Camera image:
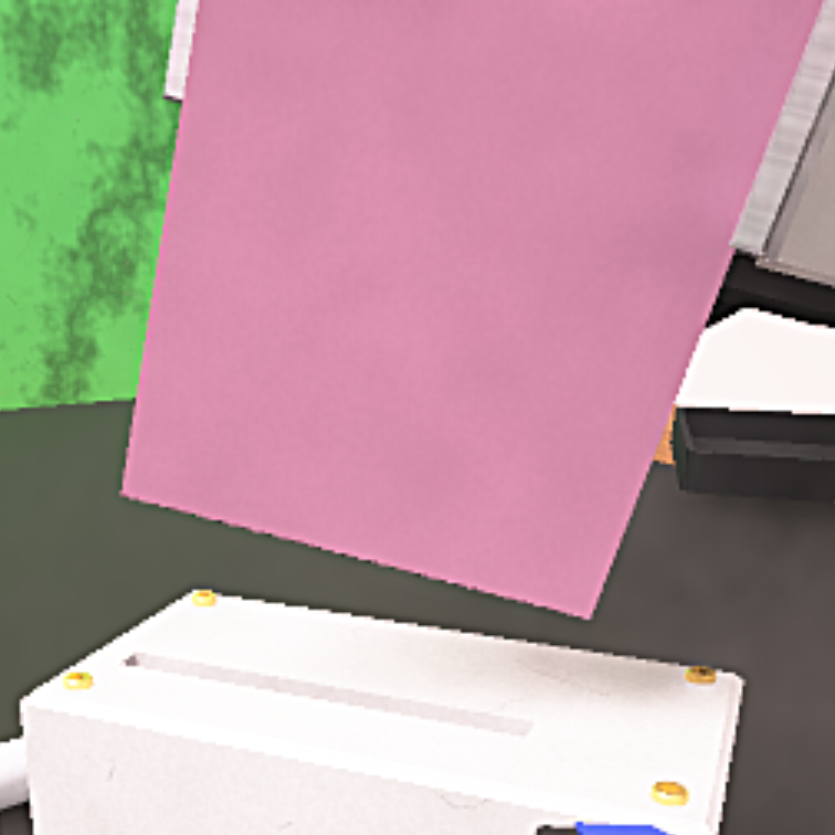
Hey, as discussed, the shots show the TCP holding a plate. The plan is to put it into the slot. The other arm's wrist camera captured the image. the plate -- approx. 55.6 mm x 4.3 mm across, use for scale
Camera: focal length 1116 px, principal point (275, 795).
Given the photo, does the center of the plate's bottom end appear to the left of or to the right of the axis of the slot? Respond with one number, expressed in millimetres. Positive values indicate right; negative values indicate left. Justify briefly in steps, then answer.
Leading end at (356, 552), slot at (315, 691)
Gap along the axis ≈ 20.3 mm
Pushed straight in, it lands at (348, 712)
Its miss has a component of 33.9 px right
Scale that way ≈ 7.85 px/mm
Offset = 33.9 / 7.85 = 4.3 mm
Answer: 4.3
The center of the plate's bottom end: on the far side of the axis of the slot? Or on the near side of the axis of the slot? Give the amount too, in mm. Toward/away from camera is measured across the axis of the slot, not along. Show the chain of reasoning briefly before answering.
Leading end at (356, 552), slot at (315, 691)
Gap along the axis ≈ 20.3 mm
Pushed straight in, it lands at (348, 712)
Its miss has a component of 20.0 px to the near side
Scale that way ≈ 3.15 px/mm
Offset = 20.0 / 3.15 = 6.3 mm
Answer: Near side, 6.3 mm
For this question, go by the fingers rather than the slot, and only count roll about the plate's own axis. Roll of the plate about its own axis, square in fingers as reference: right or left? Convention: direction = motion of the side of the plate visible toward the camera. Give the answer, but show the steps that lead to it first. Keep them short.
Across its leading end, its midline runs from (125, 491) to (587, 614)
Square in the fingers, that would run from (149, 478) to (585, 634)
So it's rolled about 16° right
Answer: Right
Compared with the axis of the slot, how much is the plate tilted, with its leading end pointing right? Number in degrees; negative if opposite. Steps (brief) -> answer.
Leading end at (356, 552)
50 mm back along its center line: (492, 49)
If it were straight, that would be at (379, 35)
The difference has a component of 112.6 px right
At about 10.63 px/mm, that's 112.6 / 10.63 = 10.6 mm
Its top leans asin(10.6 / 50) = 12° that way, so its leading end points left
Answer: -12
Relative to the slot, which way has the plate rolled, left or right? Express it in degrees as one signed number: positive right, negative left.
16
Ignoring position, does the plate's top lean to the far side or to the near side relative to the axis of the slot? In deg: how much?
Near side, 1 deg
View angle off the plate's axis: 73 deg
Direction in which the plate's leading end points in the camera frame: [-0.22, 0.84, 0.50]
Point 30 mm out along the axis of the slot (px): (322, 455)
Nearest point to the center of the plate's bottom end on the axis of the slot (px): (320, 536)
